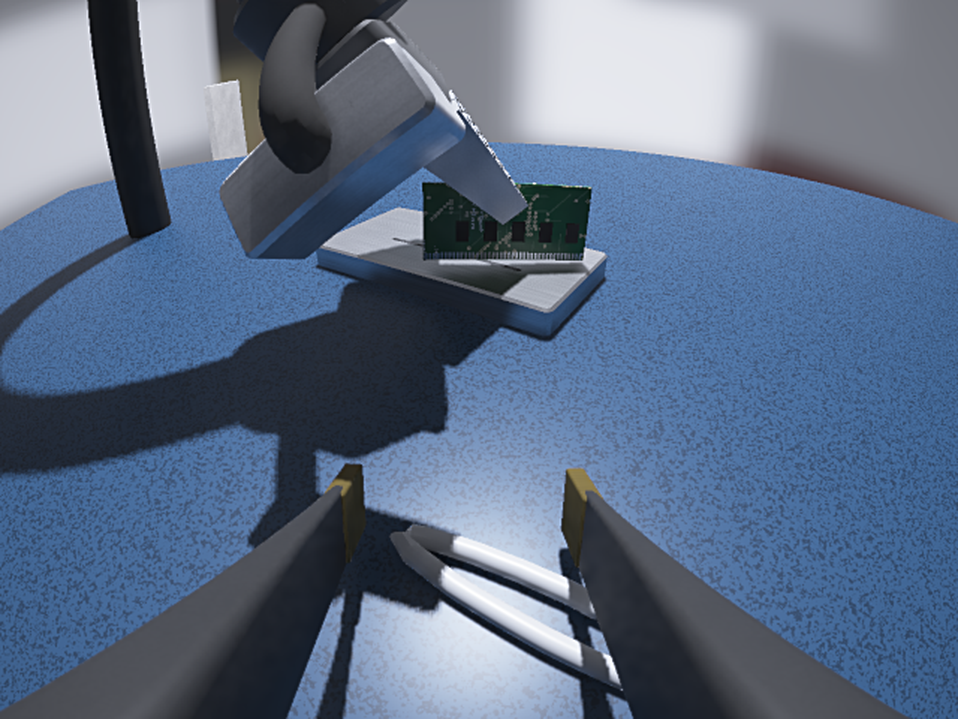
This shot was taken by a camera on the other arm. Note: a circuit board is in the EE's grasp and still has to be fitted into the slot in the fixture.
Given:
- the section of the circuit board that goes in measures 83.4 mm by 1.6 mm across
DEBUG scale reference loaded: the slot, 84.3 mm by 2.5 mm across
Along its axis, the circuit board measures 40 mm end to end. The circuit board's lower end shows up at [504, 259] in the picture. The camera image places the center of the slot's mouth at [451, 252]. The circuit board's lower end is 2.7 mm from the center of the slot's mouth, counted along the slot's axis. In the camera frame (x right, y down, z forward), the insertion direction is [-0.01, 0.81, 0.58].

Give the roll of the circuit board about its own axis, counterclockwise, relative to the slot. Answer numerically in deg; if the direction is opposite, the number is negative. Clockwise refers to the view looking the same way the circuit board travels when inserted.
+38
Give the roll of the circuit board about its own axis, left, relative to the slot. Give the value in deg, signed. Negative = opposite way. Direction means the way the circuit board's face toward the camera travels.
-38
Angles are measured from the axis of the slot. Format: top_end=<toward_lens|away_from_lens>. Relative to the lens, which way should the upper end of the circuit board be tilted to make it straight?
top_end=toward_lens
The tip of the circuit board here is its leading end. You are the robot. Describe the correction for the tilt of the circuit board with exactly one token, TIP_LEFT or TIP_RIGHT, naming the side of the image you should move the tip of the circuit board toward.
TIP_RIGHT
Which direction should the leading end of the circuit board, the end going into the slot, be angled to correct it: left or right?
right
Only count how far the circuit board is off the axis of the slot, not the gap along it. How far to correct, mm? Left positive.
28.1 mm
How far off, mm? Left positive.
-28.1 mm
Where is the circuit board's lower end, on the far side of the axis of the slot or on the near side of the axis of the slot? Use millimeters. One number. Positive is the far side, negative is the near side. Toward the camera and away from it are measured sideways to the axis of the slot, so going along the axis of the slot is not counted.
-15.2
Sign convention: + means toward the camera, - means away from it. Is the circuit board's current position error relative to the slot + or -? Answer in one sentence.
The error is +.
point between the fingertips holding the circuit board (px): [513, 211]
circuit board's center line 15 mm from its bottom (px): [506, 231]
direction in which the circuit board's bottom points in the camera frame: [-0.04, 0.84, 0.55]
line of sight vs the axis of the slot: 67 deg
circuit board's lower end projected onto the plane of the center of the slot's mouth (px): [504, 264]
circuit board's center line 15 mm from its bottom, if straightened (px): [505, 231]
